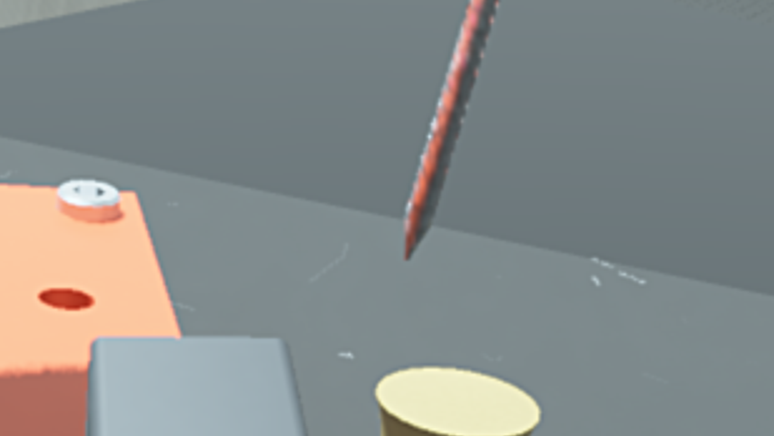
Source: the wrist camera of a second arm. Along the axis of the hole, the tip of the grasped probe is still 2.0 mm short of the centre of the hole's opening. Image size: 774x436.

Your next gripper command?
Swing the grasped probe's tail end 8° left, pivoting on its tip. Move the grasped probe 32.5 mm left and 16.8 mm to the near side. Then slide it straight in.

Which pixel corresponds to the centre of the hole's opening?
[66, 299]

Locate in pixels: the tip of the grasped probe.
[406, 259]

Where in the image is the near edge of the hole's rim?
[63, 309]

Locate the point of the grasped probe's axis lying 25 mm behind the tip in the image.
[475, 30]

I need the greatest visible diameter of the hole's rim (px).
58 px

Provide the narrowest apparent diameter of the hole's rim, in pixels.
22 px

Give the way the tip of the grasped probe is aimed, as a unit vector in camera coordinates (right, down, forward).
[-0.23, 0.91, 0.35]

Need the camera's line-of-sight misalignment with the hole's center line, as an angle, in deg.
68°

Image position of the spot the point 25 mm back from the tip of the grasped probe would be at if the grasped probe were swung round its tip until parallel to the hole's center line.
[440, 22]

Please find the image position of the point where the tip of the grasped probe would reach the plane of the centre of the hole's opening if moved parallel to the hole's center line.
[403, 278]
